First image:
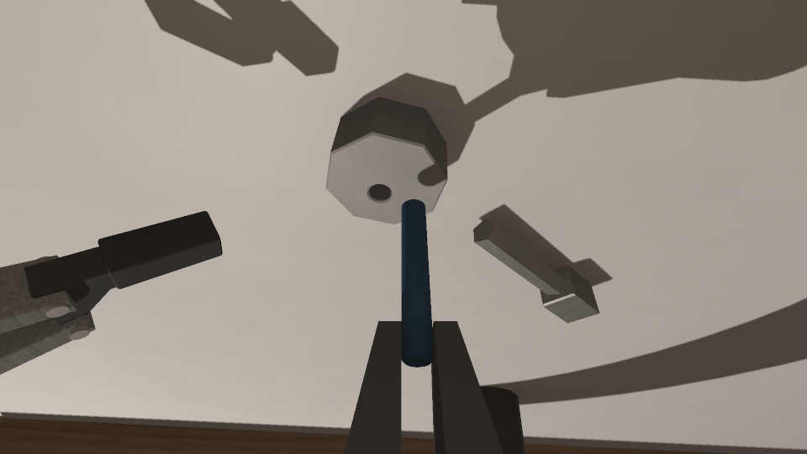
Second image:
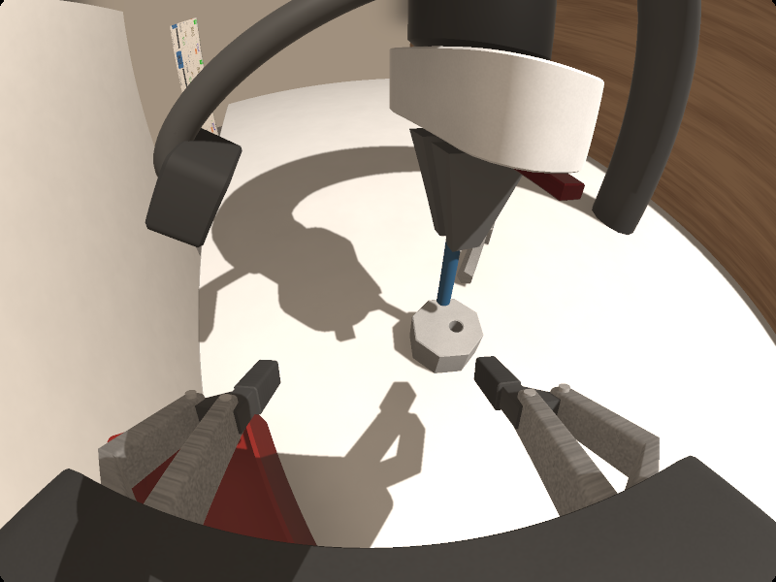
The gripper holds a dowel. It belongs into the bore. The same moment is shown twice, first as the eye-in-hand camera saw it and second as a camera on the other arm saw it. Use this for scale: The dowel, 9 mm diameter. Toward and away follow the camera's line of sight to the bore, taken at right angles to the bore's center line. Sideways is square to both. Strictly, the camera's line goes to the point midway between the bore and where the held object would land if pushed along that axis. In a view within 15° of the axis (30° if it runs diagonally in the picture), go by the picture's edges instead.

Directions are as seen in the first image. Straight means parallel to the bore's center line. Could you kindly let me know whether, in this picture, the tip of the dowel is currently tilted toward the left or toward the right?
The tip is tilted toward the left.
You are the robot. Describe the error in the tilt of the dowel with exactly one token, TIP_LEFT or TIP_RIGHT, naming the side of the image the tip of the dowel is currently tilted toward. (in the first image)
TIP_LEFT
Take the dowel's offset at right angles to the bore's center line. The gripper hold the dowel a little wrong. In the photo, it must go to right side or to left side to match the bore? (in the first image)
Left side
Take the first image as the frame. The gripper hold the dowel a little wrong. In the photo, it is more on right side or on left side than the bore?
Right side
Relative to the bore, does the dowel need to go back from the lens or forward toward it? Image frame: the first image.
Back from the lens, 6 mm.
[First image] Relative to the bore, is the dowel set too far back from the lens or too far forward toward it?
Too far forward toward the lens, 6 mm.
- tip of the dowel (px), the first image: (413, 206)
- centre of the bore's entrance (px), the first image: (380, 193)
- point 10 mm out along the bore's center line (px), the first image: (377, 211)
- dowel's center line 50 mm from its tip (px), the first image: (417, 331)
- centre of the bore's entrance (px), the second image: (455, 325)
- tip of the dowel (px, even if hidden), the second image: (443, 301)
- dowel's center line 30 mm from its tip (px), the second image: (449, 266)
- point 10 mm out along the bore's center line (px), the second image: (458, 316)
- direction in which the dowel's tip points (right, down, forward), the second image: [0.00, 0.71, 0.70]
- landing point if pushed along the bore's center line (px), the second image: (440, 311)
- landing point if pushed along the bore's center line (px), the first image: (414, 186)
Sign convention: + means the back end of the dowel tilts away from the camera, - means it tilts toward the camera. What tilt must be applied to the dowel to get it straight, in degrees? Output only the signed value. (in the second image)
-3
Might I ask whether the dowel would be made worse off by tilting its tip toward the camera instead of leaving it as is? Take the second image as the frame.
Yes
